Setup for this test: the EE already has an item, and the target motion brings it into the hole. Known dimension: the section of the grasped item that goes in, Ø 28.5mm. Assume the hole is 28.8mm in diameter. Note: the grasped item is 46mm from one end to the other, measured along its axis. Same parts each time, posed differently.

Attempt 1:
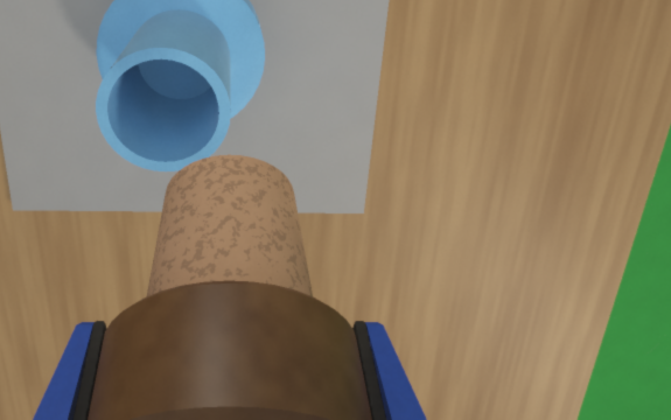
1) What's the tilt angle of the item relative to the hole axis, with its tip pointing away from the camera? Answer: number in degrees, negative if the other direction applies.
-18

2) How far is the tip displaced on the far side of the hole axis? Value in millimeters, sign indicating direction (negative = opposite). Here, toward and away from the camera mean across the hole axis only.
4

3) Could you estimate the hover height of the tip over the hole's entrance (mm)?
29 mm

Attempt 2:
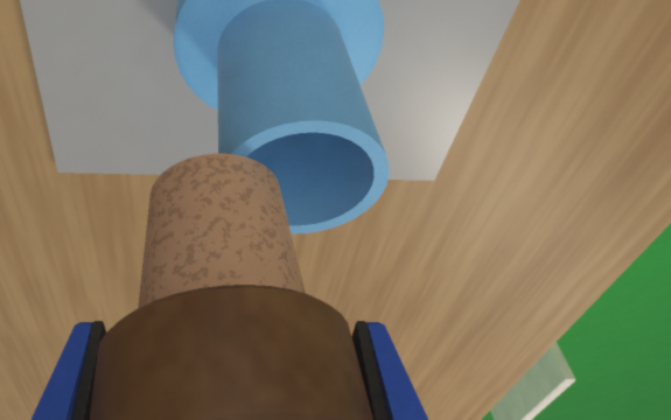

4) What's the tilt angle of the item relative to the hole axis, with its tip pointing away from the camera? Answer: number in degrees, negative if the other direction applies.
-1

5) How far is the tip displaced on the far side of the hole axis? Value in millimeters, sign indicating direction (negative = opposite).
1

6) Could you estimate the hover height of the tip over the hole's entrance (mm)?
1 mm

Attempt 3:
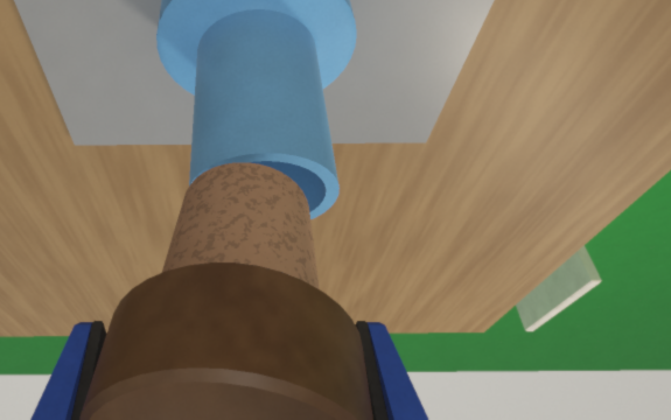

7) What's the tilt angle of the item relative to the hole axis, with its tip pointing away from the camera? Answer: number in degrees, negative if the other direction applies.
18

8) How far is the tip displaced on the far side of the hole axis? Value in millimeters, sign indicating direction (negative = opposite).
-7

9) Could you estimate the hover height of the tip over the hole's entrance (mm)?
8 mm

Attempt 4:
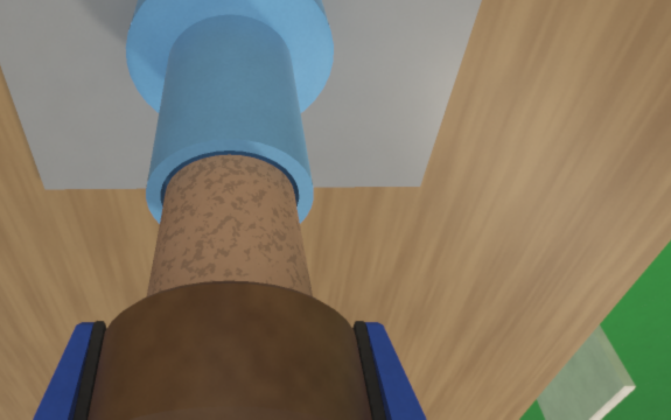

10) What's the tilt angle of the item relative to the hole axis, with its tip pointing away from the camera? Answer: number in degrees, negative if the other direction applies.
0

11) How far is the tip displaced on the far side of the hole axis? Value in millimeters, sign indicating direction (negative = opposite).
0

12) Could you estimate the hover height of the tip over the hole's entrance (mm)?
0 mm

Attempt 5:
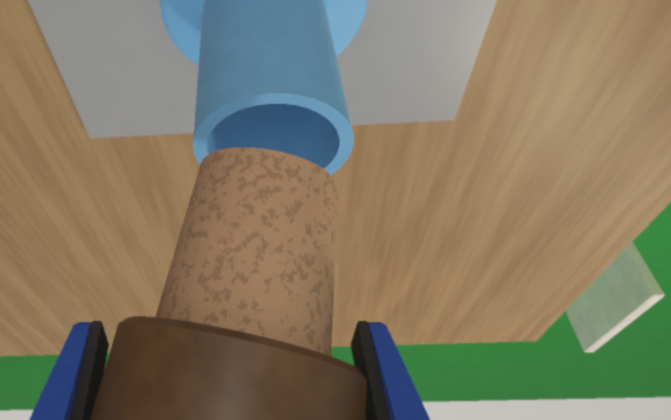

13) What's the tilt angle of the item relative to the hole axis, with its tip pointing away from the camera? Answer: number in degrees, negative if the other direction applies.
-10

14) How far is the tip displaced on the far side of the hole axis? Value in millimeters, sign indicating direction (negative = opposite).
-5

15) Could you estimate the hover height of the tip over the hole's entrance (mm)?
12 mm

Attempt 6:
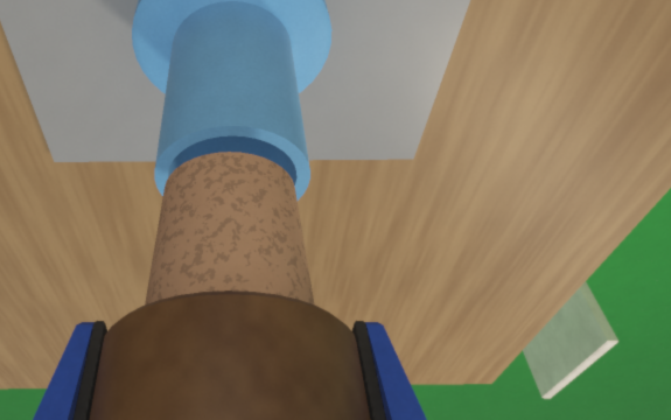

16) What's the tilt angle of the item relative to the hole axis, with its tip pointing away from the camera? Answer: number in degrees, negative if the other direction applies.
0

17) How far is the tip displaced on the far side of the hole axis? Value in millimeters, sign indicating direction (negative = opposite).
-5

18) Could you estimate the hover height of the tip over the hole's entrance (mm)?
8 mm

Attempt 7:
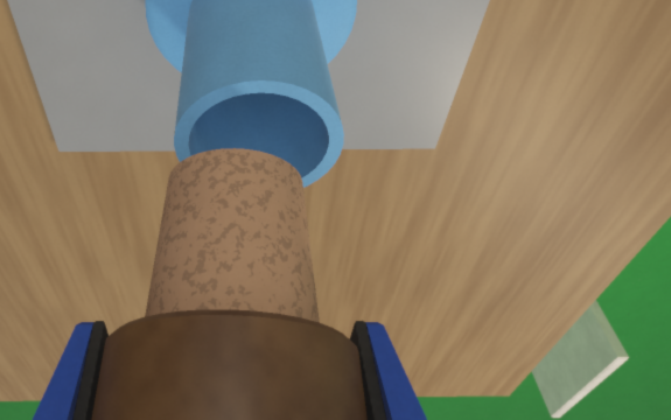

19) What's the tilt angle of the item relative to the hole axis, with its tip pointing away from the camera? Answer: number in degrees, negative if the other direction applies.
-9

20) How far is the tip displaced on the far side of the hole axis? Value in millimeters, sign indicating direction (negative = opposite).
4

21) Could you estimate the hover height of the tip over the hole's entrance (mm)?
7 mm

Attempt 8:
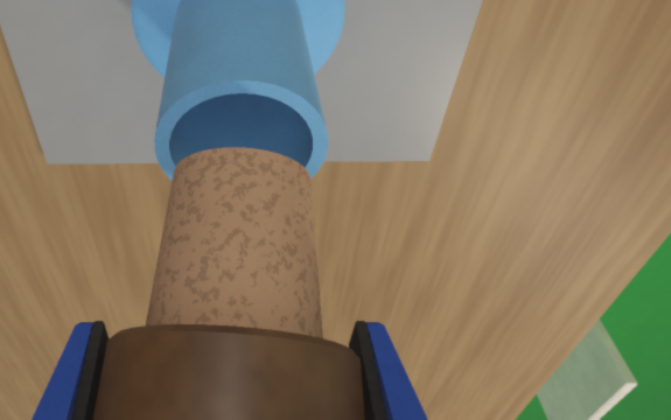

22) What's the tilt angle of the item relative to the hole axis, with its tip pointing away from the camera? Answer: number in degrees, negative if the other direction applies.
-17

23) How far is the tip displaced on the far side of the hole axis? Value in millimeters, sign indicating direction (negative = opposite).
3

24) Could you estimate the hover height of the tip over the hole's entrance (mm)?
5 mm
